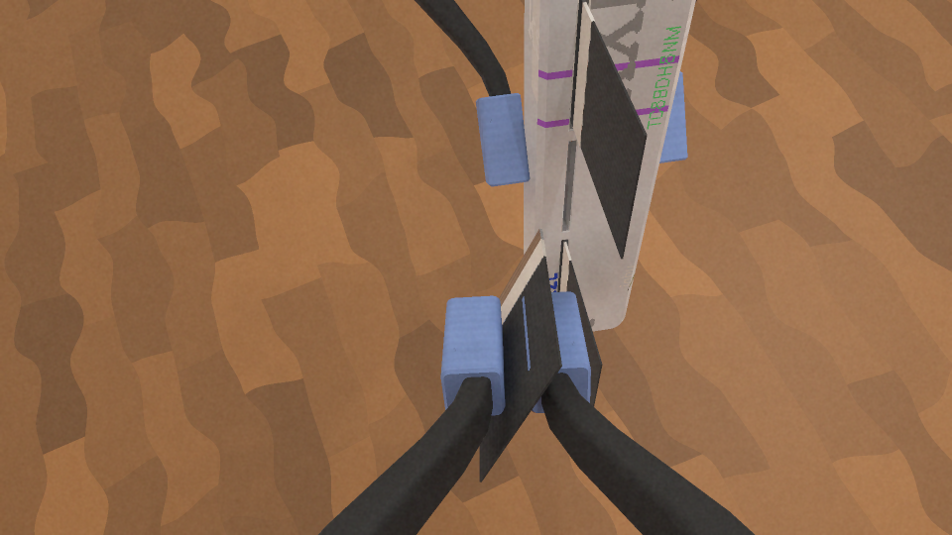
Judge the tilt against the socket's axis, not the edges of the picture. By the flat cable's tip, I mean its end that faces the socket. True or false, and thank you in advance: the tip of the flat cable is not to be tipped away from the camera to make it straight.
True
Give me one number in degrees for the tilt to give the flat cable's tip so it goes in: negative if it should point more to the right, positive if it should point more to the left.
+3°
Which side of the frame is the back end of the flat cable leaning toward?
Left
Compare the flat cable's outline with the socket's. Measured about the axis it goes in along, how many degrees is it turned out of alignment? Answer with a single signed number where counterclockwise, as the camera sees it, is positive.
-29 degrees
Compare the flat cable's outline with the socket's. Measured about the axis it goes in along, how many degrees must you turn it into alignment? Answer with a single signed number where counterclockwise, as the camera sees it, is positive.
+29 degrees
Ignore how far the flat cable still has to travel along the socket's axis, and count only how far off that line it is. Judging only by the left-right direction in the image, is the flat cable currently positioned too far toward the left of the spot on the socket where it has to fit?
Yes
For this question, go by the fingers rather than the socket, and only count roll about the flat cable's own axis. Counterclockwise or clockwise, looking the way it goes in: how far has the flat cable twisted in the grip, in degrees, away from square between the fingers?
clockwise, 29 degrees
